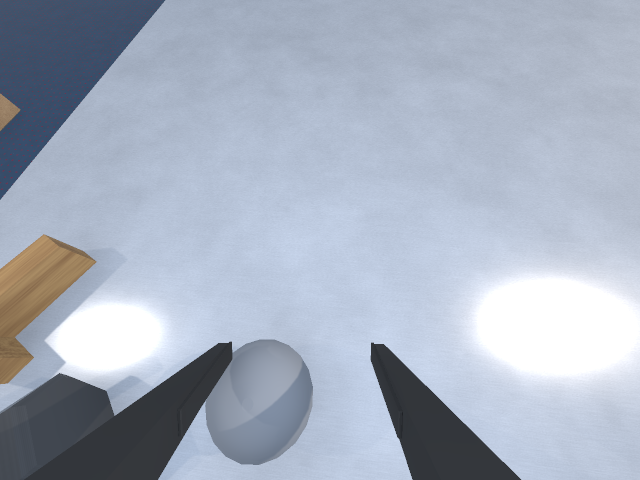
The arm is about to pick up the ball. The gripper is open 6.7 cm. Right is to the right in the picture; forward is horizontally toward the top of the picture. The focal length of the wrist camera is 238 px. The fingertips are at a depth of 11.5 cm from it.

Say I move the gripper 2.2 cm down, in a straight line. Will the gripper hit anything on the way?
Yes

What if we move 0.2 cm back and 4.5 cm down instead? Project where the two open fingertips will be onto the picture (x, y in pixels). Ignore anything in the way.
(255, 354) and (358, 354)

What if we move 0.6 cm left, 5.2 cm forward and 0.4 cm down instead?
(238, 254) and (350, 254)

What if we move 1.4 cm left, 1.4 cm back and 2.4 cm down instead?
(218, 378) and (340, 379)

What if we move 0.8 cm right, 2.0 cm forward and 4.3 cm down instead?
(270, 318) and (367, 319)

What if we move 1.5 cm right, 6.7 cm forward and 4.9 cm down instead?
(285, 257) and (370, 257)

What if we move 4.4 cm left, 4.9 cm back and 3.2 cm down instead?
(153, 455) and (282, 456)

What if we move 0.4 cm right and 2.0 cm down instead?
(251, 350) and (371, 351)

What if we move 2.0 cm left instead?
(191, 350) and (328, 351)
